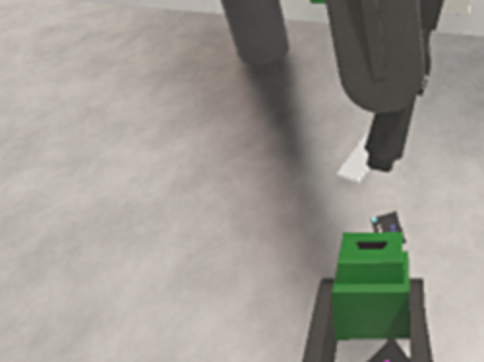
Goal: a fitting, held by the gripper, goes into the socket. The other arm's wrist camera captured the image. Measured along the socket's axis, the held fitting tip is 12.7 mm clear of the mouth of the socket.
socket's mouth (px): [371, 245]
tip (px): [378, 168]
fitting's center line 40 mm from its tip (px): [417, 26]
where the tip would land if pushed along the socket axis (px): [379, 209]
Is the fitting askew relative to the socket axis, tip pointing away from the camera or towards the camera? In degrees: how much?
0 degrees
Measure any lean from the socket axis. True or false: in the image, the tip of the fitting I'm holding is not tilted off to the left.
False
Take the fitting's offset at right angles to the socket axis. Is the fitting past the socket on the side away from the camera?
Yes
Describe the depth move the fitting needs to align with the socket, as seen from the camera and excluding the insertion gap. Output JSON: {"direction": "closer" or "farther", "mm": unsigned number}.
{"direction": "closer", "mm": 14}
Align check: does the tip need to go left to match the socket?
yes
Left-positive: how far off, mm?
-2 mm
